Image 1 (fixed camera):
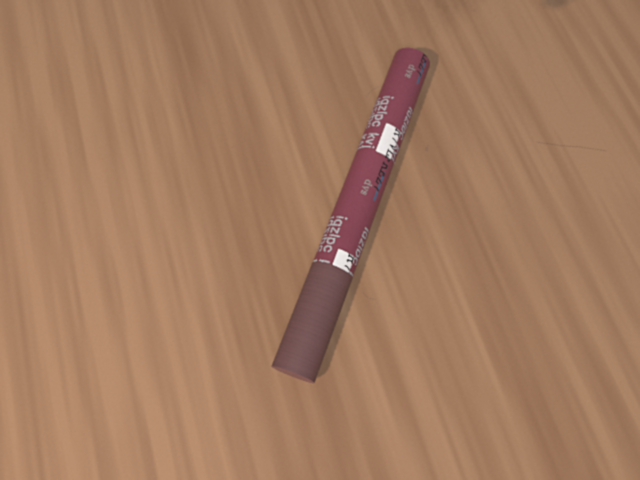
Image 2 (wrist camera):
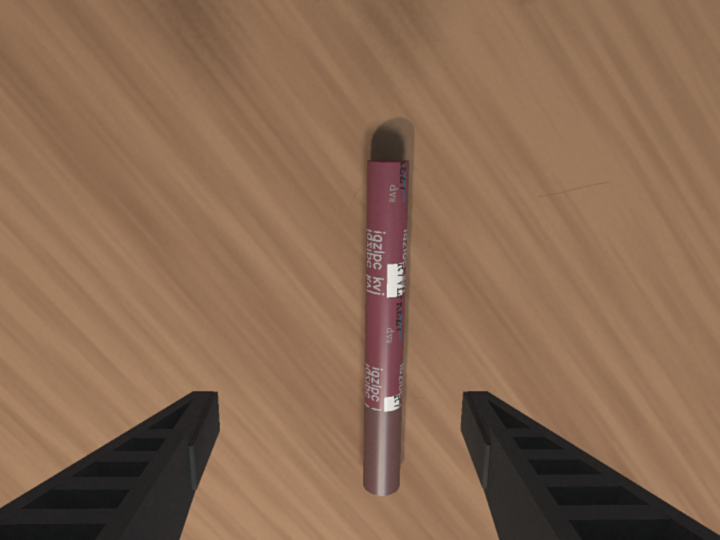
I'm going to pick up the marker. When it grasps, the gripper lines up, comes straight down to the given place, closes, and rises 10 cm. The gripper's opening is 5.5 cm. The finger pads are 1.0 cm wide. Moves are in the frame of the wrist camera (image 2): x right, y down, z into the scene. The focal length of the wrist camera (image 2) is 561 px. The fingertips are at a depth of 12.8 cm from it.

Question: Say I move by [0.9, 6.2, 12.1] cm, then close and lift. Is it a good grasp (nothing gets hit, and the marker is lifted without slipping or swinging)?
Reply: Yes.

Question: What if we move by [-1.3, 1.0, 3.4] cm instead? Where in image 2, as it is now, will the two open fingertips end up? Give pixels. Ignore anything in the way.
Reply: [203, 414] and [394, 414]

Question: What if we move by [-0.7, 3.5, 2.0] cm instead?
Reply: [213, 524] and [422, 522]

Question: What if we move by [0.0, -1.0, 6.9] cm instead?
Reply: [268, 331] and [426, 331]

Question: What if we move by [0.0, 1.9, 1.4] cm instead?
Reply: [233, 473] and [451, 471]
